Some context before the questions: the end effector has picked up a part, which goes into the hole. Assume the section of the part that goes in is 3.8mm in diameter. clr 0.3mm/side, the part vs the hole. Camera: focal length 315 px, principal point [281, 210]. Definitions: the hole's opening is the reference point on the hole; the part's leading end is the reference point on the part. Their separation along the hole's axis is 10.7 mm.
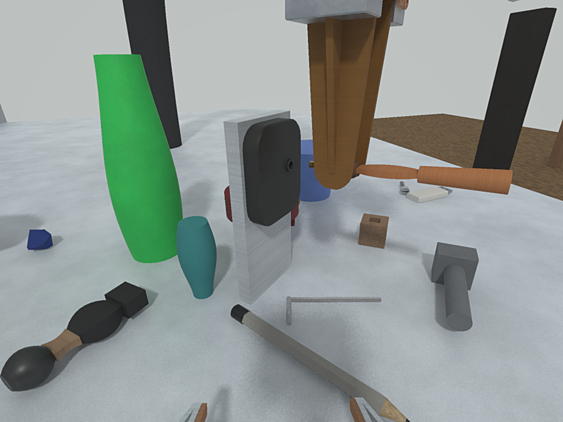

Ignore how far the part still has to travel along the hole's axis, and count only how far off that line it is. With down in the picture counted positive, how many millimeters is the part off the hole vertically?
-2.1 mm
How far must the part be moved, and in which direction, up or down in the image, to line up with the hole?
2.1 mm down
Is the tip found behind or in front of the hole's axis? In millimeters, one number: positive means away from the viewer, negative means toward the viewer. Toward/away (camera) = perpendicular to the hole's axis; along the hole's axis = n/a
2.2
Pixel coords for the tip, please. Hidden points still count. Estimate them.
[310, 164]
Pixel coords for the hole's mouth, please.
[290, 165]
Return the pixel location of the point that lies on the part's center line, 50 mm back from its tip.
[405, 173]
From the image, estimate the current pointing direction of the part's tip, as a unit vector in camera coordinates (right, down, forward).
[-0.84, -0.16, 0.52]
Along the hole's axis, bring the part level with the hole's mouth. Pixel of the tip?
[293, 161]
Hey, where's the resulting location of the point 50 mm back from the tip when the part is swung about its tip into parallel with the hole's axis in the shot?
[405, 178]
